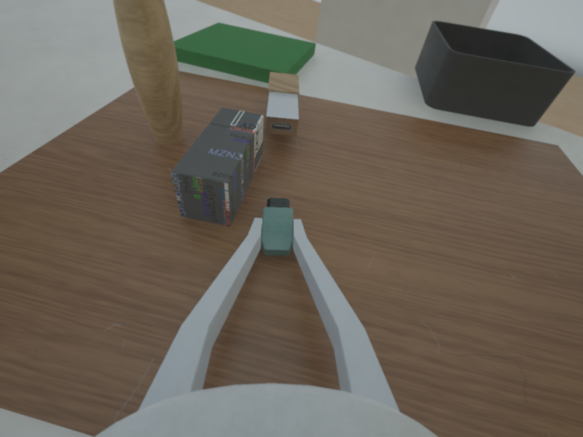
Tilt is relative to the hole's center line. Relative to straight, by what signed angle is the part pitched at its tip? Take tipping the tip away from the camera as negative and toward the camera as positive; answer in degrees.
+4°
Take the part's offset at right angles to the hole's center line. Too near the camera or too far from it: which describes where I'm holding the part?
Too far from it.
